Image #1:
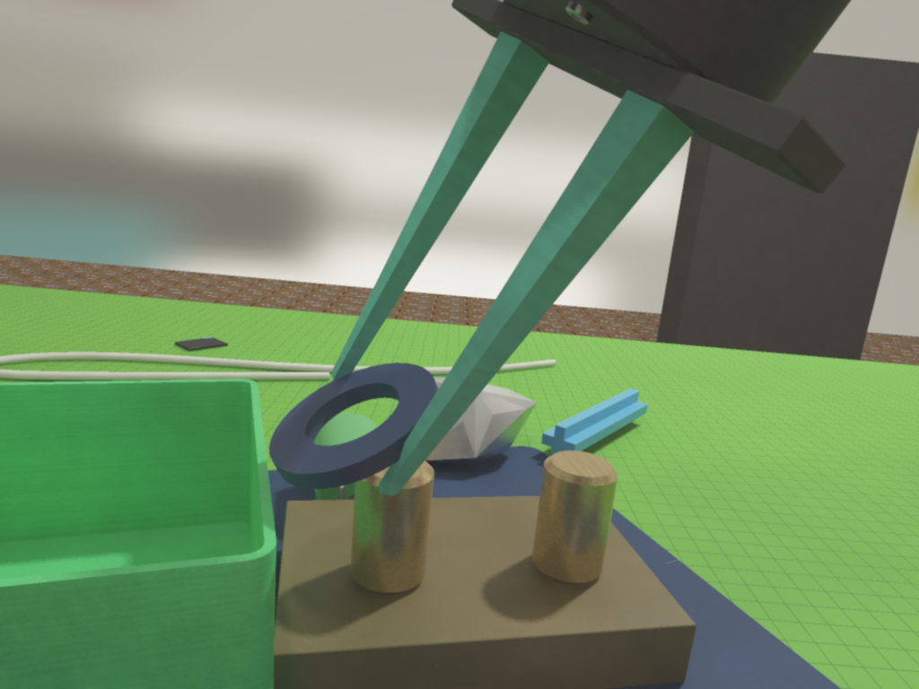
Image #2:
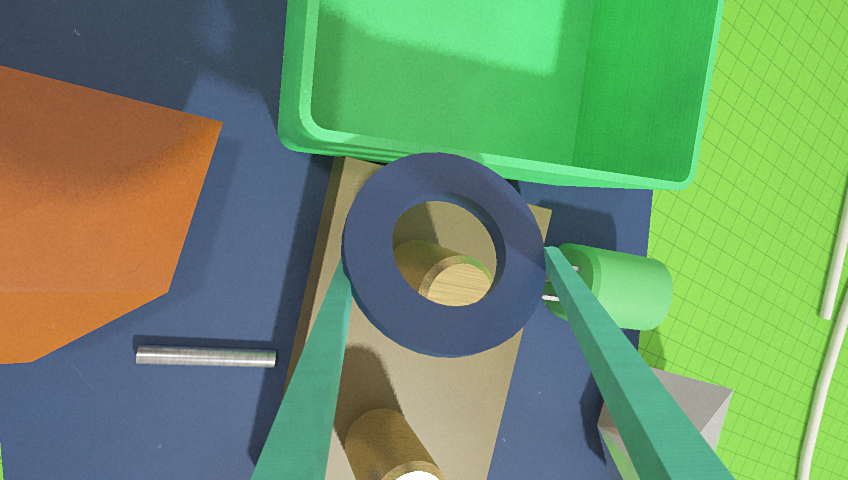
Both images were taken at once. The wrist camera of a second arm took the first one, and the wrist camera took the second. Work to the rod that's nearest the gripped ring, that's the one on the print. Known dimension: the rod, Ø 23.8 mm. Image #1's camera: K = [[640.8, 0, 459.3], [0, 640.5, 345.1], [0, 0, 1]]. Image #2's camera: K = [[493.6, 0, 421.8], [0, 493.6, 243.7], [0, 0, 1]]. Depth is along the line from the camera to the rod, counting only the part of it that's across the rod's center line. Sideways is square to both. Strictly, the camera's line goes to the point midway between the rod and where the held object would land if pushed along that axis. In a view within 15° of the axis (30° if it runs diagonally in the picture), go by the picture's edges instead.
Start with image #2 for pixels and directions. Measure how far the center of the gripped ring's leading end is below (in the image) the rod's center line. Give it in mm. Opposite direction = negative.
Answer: -8.2
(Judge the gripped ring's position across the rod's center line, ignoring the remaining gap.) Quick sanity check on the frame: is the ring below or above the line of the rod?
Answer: Above
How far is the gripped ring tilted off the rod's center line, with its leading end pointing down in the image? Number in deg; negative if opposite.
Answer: 23
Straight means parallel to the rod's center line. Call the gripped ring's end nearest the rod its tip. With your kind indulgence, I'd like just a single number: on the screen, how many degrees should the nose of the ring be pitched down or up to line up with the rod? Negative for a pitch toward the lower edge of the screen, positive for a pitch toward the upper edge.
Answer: +23°
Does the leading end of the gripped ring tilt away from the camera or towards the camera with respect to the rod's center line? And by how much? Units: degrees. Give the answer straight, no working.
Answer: away, 15°
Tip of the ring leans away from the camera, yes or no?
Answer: Yes
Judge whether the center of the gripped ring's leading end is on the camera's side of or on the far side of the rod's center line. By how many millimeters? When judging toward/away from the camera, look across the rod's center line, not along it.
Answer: camera's side, 19.3 mm
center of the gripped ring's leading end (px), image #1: [359, 427]
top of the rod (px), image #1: [395, 464]
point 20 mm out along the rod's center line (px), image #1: [400, 402]
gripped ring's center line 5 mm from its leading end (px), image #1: [352, 413]
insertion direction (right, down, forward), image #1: [-0.09, 0.96, 0.25]
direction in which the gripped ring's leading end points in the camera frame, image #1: [0.32, 0.84, 0.45]
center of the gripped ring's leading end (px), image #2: [443, 254]
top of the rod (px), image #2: [460, 298]
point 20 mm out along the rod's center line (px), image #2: [495, 318]
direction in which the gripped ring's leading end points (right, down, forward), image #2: [-0.28, 0.33, 0.90]
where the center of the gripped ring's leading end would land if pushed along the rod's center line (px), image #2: [415, 243]
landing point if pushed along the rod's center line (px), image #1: [356, 491]
